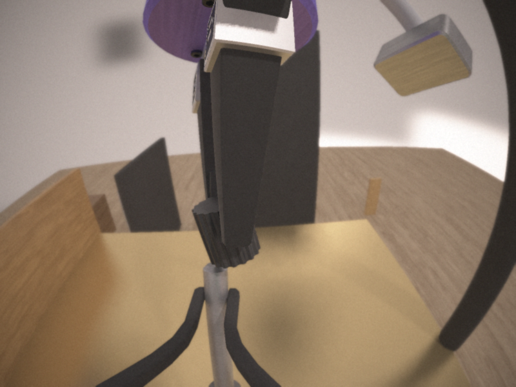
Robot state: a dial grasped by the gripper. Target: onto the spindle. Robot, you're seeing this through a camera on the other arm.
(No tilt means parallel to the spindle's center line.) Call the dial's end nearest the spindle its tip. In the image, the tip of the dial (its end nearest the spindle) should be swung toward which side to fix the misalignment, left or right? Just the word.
left
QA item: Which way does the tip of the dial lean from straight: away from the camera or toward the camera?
The tip leans 13° away from the camera.
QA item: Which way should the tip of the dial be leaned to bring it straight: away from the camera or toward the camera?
The tip should be leaned 13° toward the camera.
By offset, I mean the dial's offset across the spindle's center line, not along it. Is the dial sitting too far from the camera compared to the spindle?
No
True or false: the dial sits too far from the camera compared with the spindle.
False
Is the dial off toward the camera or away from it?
toward
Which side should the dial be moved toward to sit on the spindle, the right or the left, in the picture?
left
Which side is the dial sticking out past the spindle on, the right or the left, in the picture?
right
